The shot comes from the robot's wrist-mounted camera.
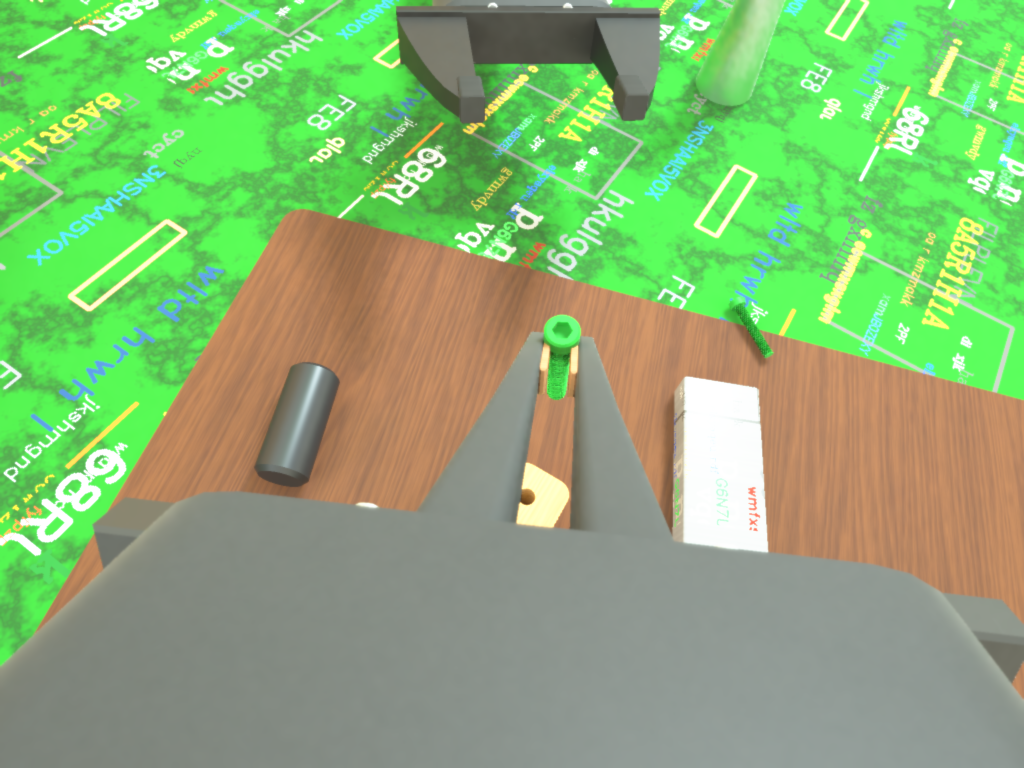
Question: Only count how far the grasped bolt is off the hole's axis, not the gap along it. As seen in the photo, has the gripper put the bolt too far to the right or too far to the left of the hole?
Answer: It has put it too far to the left.

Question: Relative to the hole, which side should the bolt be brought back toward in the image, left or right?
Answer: Right

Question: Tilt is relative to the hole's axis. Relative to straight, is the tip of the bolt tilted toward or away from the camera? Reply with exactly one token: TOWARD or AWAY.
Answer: AWAY

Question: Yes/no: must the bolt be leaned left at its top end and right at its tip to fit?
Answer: no

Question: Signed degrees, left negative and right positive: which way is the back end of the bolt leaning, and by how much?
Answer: -5°

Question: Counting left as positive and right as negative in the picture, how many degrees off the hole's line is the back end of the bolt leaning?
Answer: 5°

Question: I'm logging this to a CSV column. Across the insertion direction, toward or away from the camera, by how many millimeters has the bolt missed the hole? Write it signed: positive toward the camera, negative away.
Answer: -4

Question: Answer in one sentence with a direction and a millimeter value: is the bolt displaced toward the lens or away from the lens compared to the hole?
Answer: It is displaced 4 mm away from the lens.

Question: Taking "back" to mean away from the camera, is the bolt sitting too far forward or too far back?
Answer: too far back
